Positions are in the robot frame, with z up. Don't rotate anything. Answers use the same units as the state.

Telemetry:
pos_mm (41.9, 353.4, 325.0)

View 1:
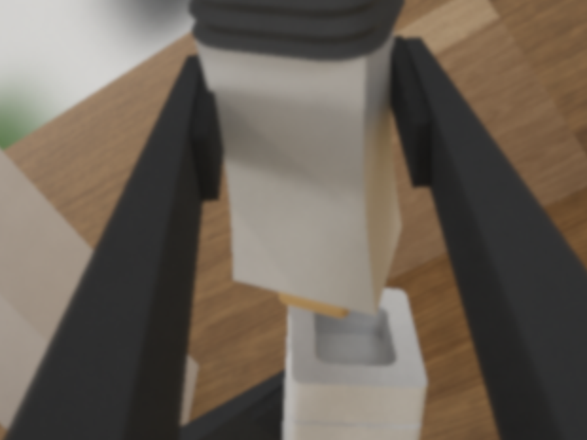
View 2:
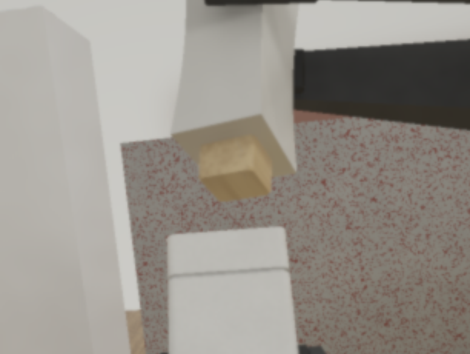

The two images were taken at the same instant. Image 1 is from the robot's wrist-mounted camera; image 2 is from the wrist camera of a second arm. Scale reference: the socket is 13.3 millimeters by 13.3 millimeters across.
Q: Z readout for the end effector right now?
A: 325.0
